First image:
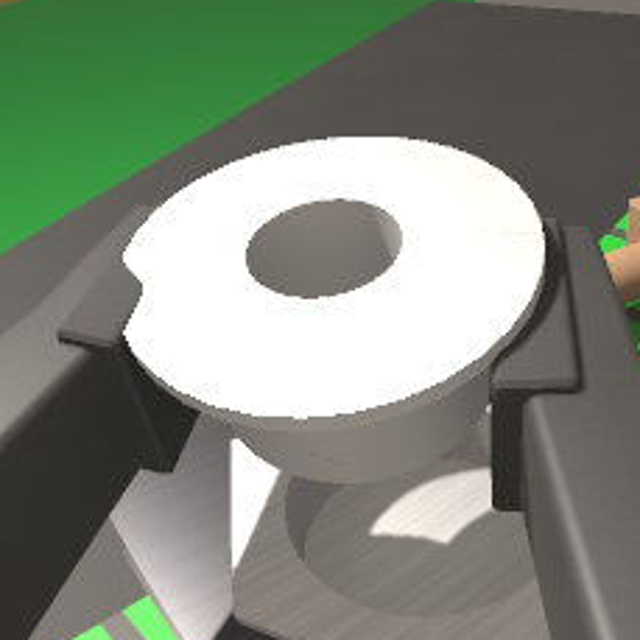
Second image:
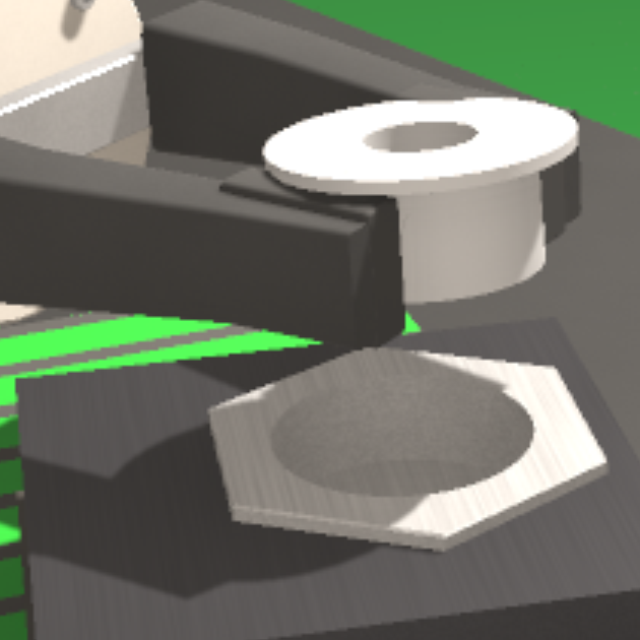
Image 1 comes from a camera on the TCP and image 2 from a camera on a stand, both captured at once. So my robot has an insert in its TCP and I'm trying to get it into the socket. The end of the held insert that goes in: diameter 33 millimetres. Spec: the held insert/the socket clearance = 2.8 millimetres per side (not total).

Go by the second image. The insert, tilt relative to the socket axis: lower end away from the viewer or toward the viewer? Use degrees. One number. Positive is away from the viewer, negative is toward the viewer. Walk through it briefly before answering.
If it were straight, the insert would be seen about 66° from end-on
It's seen about 72° from end-on
Its rear end leans 72 - 66 = 6° away from the viewer, so its lower end points toward the viewer
Answer: -6
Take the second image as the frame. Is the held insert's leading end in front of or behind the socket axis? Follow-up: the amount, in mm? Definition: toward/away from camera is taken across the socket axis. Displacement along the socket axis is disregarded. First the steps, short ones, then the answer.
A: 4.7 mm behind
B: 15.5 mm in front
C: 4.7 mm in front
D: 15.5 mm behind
The second image: lower end at [431, 265], socket at [402, 432]
The first image: lower end at [355, 368], socket at [425, 498]
Let g be the gap along the axis, d the offset away from the second image's camera, and s the offset to the right in the second image
s ≈ 5.1 mm
In the second image it looks 23.7 mm out along the axis: 0.89 g + 0.46 d = 23.7
In the first image it looks -6.5 mm across the axis (right is positive): -0.89 d - 0.45 s = -6.5
Solving: g = 24.2 mm, d = 4.7 mm
Answer: A
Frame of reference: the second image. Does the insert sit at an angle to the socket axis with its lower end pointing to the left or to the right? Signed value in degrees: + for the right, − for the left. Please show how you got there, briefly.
Lower end at [431, 265]
10 mm back along its center line: [425, 198]
If it were straight, that would be at [428, 200]
The difference has a component of 3.0 px to the left
At about 7.02 px/mm, that's 3.0 / 7.02 = 0.4 mm
Its rear end leans asin(0.4 / 10) = 2° that way, so its lower end points to the right
Answer: 2
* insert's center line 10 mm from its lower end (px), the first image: [339, 309]
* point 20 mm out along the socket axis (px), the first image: [414, 404]
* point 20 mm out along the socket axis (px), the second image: [396, 307]
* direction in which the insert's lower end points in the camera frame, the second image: [0.08, 0.95, 0.30]
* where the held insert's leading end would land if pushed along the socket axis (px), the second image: [436, 416]
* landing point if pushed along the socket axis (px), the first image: [377, 487]
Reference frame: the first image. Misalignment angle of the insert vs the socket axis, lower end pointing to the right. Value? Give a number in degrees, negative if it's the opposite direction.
4
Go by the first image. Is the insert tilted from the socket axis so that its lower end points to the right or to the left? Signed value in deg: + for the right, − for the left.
4
